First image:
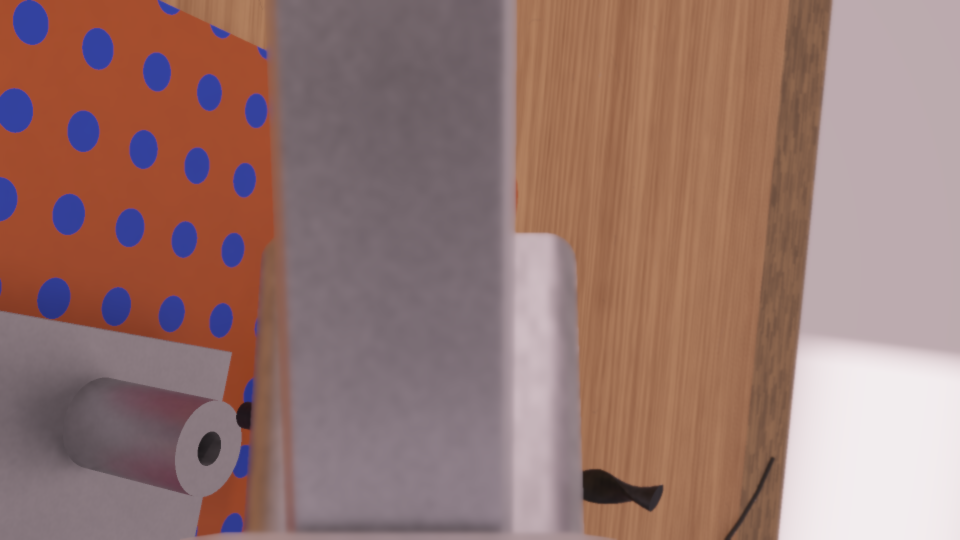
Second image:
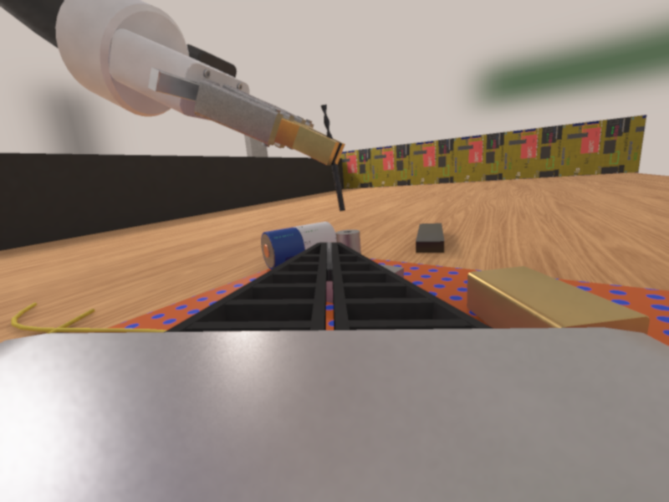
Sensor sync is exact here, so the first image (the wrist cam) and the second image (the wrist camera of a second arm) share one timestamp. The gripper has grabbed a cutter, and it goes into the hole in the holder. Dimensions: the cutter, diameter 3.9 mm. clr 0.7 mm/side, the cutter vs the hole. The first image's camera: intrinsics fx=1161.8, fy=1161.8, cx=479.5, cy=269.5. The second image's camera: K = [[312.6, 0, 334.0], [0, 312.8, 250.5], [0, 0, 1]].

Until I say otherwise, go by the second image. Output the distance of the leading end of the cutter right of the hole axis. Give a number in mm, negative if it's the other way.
-2
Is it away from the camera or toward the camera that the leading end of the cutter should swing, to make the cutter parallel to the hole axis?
away
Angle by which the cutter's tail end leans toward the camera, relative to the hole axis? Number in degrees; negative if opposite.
-6
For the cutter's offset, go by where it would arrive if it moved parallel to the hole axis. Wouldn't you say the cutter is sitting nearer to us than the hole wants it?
No
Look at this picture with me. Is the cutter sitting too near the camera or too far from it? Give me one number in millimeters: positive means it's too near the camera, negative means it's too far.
-10 mm
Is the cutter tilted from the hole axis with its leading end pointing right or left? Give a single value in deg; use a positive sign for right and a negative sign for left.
6
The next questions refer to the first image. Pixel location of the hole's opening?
[209, 448]
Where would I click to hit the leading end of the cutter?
[244, 414]
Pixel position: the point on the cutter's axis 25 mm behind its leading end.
[375, 441]
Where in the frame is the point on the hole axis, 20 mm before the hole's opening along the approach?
[314, 473]
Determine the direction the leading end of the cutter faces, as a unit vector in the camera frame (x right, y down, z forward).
[-0.81, -0.07, 0.59]
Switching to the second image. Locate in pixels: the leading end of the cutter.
[342, 211]
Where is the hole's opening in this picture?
[347, 231]
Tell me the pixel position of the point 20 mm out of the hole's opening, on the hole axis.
[345, 199]
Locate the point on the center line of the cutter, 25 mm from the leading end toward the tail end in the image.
[335, 172]
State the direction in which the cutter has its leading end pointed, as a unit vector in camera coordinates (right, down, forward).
[0.18, 0.97, 0.13]
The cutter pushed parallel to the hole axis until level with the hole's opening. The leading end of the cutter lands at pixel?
[343, 229]
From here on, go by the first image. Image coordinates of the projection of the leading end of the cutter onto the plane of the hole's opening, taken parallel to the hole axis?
[182, 401]
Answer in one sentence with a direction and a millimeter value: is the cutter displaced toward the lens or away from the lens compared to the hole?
It is displaced 9 mm toward the lens.
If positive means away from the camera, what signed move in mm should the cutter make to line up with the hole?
+9 mm
